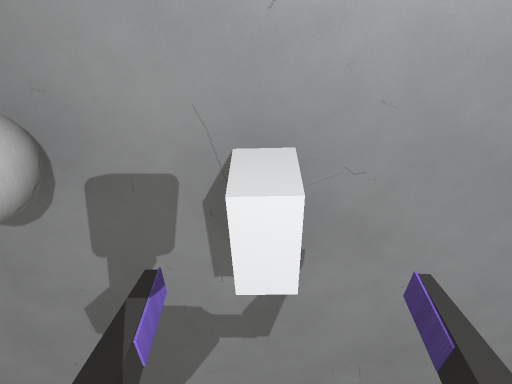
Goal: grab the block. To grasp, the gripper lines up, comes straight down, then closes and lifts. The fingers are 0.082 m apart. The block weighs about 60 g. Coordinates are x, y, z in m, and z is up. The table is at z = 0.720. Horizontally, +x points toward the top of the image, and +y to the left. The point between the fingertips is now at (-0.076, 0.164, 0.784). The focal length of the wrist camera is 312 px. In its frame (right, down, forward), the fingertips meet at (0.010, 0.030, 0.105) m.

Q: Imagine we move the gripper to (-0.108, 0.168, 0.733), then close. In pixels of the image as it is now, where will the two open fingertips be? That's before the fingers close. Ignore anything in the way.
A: (192, 241) and (347, 244)

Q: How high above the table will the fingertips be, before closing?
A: 0.013 m

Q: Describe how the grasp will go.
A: It's held firmly, and lifts cleanly.

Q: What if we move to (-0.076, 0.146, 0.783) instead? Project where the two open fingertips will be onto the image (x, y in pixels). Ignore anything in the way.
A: (220, 277) and (462, 281)

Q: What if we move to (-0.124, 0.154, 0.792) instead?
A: (205, 372) and (409, 376)

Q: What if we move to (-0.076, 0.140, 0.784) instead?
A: (236, 280) and (481, 284)

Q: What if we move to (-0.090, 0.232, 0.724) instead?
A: (68, 201) and (225, 203)
